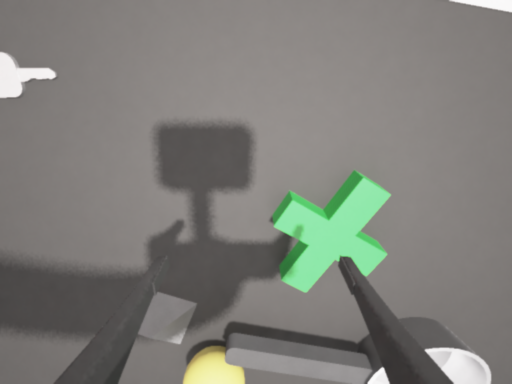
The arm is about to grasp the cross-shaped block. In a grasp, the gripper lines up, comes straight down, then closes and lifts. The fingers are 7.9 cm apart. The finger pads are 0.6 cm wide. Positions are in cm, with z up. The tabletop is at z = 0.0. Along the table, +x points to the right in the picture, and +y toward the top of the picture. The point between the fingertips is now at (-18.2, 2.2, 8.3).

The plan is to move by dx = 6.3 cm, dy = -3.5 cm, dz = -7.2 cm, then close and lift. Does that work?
Yes.

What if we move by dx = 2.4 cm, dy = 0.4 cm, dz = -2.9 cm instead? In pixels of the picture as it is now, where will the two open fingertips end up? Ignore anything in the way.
(225, 222) and (366, 222)

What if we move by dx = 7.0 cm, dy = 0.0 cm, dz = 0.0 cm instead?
(320, 260) and (488, 259)

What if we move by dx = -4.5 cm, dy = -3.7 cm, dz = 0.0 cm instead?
(91, 320) and (244, 319)

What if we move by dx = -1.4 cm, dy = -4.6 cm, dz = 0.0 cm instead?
(154, 331) and (303, 331)
